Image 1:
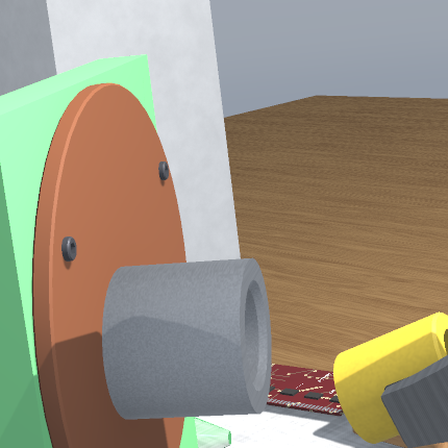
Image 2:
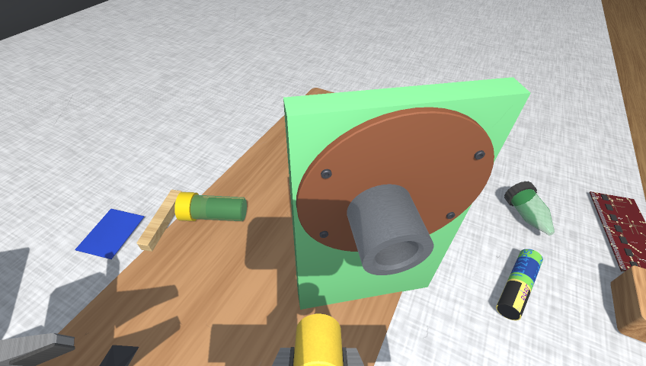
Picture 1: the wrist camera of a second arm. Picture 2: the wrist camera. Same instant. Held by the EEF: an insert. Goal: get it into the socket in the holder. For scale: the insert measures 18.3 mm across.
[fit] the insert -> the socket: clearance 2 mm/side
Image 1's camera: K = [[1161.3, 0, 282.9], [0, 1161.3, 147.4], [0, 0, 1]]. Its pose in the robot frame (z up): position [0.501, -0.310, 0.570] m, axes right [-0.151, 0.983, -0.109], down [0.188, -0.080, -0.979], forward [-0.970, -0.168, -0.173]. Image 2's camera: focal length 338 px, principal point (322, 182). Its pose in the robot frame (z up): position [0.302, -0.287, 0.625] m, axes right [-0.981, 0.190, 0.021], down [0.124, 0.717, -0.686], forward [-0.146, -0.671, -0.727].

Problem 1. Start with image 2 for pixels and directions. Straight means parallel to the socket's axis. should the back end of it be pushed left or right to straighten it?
right

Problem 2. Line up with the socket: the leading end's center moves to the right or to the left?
right

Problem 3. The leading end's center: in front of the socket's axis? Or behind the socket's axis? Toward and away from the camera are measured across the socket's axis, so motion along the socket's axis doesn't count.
in front

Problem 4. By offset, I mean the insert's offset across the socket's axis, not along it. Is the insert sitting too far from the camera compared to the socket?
No

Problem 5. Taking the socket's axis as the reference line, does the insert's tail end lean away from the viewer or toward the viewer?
toward

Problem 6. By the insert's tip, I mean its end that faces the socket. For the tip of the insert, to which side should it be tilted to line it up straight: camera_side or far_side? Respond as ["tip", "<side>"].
["tip", "camera_side"]
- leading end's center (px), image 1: (359, 397)
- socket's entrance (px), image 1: (256, 335)
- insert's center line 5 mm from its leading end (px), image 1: (381, 388)
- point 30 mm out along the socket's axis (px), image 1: (384, 328)
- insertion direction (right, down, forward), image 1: [-0.98, 0.08, 0.17]
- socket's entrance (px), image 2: (398, 256)
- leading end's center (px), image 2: (318, 330)
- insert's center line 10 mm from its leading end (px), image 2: (318, 351)
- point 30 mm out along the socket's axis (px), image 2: (421, 316)
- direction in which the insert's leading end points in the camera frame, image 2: [0.00, -0.40, 0.92]
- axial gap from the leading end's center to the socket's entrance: 28.4 mm
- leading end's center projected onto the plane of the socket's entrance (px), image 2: (307, 269)
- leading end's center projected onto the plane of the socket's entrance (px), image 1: (215, 403)

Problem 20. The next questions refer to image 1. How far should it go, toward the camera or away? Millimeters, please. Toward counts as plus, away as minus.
-42.6 mm

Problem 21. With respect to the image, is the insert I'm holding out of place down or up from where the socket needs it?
down

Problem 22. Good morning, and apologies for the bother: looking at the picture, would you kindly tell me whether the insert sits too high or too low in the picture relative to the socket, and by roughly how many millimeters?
Too low, by 14.0 mm
